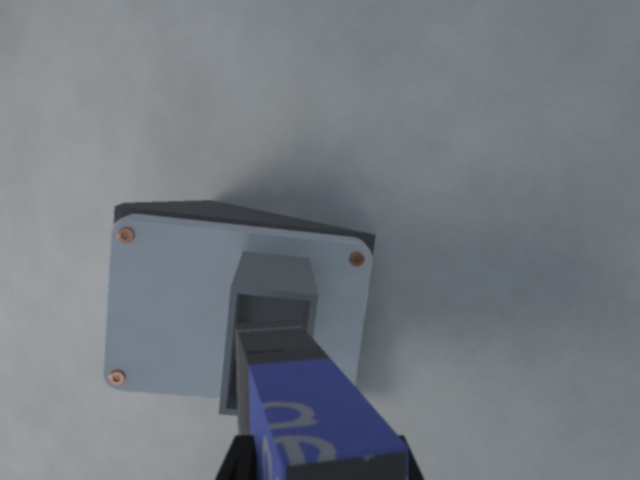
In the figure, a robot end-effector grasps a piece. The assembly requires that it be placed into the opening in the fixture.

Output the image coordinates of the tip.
[267, 380]

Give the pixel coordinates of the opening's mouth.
[267, 355]

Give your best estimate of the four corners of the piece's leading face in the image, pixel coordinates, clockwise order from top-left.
[234, 323], [296, 319], [298, 434], [238, 441]

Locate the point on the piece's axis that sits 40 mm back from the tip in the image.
[303, 468]

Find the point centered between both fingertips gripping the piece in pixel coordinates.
[319, 459]

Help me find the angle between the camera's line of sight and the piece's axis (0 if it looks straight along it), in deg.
19°

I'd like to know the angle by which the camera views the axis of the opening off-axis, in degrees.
22°

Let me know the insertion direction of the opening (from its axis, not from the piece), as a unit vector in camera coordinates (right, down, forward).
[-0.07, -0.18, 0.98]

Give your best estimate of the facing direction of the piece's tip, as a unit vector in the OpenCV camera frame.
[-0.22, -0.06, 0.97]

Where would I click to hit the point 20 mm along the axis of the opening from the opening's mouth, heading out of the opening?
[265, 390]

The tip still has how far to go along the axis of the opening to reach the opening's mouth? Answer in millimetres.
23 mm

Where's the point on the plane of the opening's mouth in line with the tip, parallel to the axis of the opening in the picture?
[269, 341]

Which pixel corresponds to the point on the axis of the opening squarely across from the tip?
[265, 396]

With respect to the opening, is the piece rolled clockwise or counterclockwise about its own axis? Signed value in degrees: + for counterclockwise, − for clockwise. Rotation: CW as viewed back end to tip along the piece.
7

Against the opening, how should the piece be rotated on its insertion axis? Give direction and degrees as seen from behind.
Clockwise 7°

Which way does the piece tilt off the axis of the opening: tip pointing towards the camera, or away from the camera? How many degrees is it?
Away, 7°

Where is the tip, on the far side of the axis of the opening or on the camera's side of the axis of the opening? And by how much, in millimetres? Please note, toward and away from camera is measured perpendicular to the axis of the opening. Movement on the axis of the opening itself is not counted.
Camera's side, 4 mm
